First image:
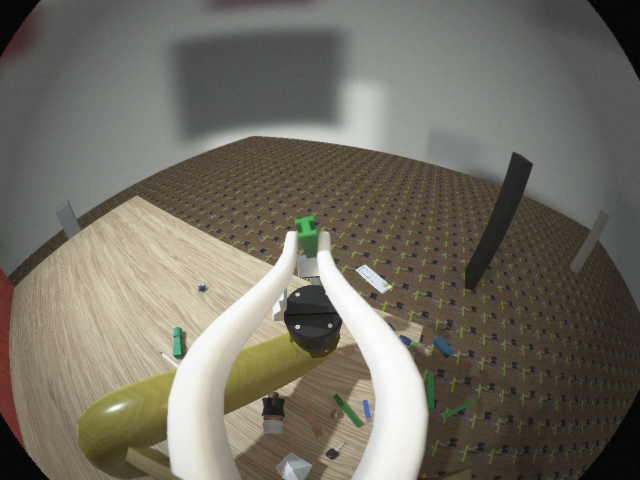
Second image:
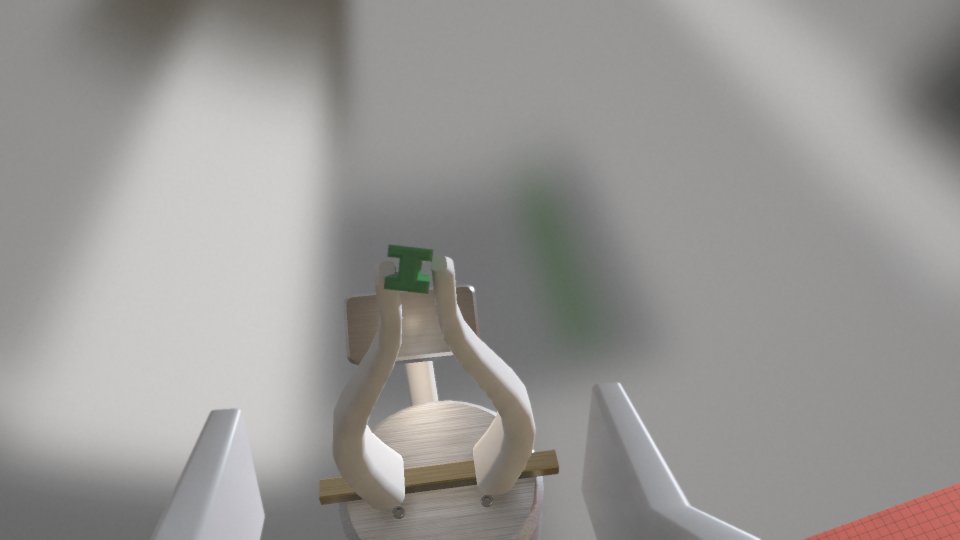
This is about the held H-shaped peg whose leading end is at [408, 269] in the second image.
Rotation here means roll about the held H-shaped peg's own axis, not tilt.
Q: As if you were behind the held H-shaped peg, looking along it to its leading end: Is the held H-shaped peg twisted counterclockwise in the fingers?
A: Yes

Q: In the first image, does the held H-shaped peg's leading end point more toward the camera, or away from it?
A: Away

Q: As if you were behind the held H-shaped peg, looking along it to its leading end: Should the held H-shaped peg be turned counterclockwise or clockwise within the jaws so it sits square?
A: Clockwise

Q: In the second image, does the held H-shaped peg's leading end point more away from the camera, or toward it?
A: Toward

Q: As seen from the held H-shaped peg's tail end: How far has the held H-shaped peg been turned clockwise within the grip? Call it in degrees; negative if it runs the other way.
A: -13

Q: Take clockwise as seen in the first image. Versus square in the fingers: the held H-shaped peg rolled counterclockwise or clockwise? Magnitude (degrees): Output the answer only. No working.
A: Counterclockwise, 13 degrees
